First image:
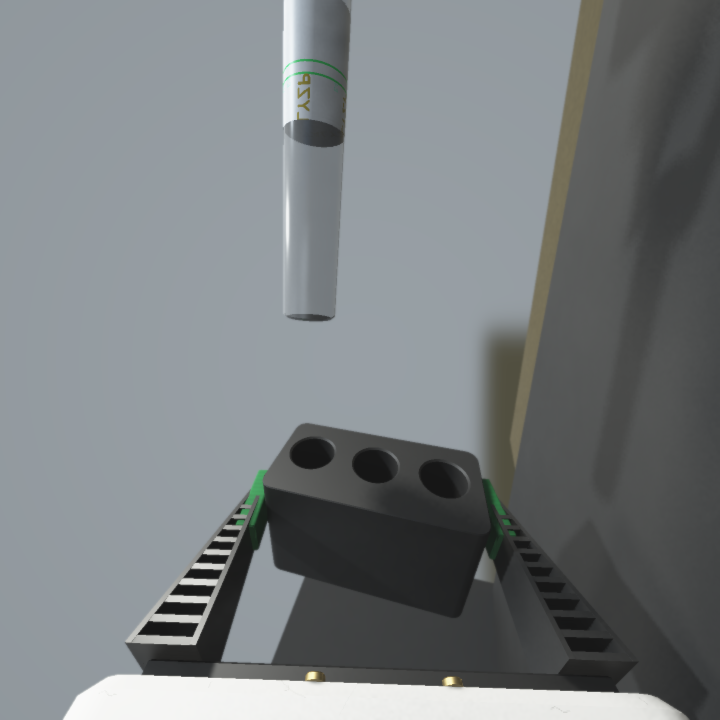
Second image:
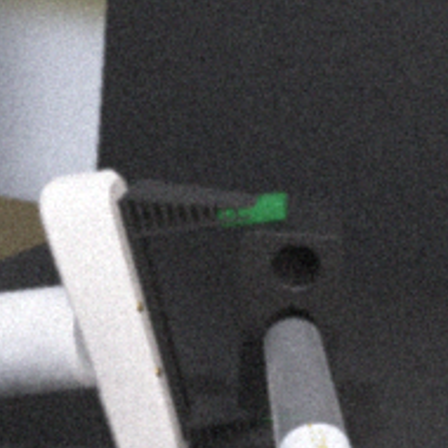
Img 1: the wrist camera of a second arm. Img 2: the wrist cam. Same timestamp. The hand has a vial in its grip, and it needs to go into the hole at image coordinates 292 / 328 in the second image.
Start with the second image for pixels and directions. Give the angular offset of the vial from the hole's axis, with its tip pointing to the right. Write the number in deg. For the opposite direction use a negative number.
-8.4
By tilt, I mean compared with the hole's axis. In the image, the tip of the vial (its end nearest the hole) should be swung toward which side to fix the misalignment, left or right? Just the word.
right
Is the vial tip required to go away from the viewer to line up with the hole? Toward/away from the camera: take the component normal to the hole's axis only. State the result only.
Yes
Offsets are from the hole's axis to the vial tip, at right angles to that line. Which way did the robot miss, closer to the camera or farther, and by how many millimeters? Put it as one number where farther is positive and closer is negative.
-30 mm
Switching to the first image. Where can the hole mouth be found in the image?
(375, 464)
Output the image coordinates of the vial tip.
(309, 317)
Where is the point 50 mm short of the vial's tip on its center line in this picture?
(313, 164)
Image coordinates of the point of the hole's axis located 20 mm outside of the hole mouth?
(379, 427)
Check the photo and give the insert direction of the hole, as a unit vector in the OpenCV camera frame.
[-0.04, 0.91, 0.42]
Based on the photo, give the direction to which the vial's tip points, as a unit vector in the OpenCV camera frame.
[-0.08, 0.95, 0.29]
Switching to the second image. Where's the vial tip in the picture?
(292, 342)
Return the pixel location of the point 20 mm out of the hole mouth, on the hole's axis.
(290, 352)
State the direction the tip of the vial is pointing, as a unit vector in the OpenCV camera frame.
[-0.15, -0.43, 0.89]
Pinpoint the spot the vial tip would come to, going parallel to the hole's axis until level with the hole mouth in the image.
(299, 267)
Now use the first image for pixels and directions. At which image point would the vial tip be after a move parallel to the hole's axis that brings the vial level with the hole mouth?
(313, 449)
